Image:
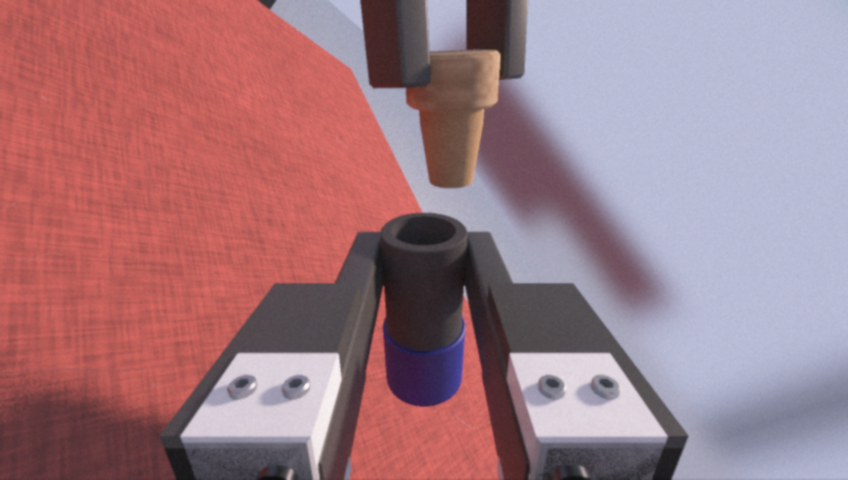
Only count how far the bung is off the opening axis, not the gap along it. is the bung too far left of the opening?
no

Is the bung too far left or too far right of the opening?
right

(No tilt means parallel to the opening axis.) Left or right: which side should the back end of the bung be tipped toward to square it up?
Right

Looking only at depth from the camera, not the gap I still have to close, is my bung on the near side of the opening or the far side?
It's on the far side.
